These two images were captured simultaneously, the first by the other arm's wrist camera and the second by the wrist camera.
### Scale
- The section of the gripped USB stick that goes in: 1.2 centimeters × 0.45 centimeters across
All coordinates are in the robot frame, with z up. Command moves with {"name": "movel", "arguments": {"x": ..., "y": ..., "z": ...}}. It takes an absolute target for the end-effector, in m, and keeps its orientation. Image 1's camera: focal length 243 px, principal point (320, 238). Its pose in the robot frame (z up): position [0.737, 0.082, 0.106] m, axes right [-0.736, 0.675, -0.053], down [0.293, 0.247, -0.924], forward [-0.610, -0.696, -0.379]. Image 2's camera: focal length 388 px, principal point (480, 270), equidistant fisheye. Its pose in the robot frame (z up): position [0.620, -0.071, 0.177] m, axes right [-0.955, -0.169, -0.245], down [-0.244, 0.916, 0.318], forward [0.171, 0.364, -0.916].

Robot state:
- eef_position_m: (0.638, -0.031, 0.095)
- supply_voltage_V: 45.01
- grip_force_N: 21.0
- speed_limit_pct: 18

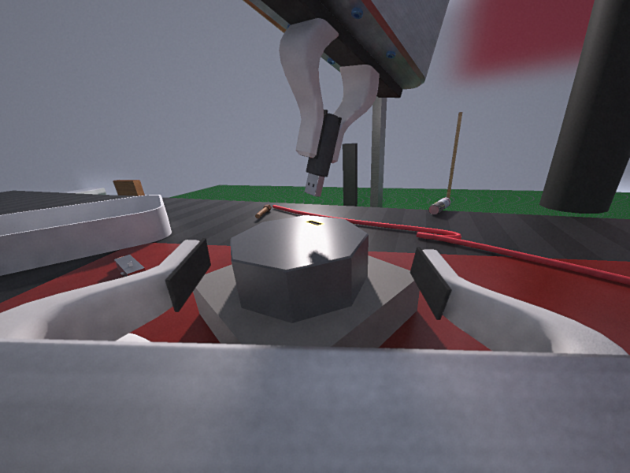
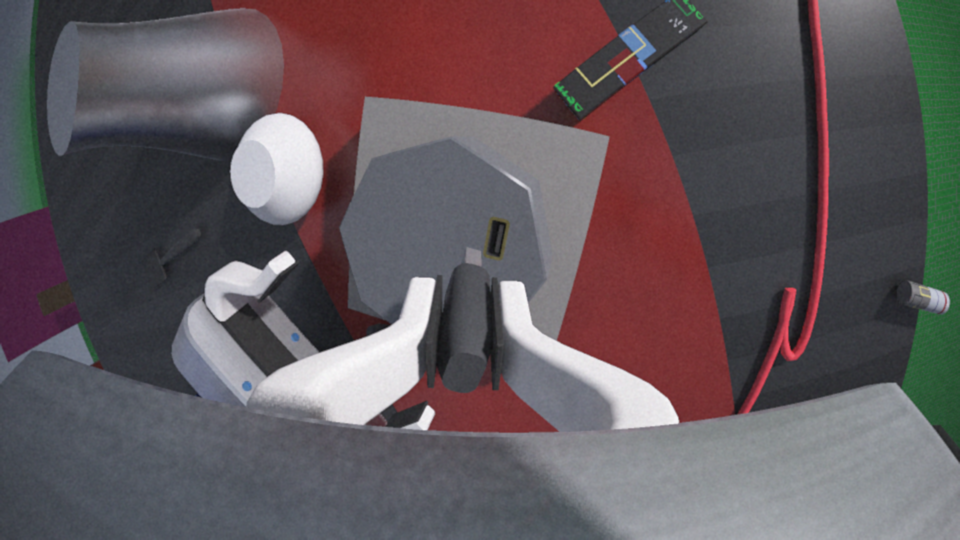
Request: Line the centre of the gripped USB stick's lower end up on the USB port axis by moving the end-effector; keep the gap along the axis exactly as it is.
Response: {"name": "movel", "arguments": {"x": 0.634, "y": -0.035, "z": 0.095}}

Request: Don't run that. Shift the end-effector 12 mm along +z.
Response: {"name": "movel", "arguments": {"x": 0.638, "y": -0.031, "z": 0.107}}
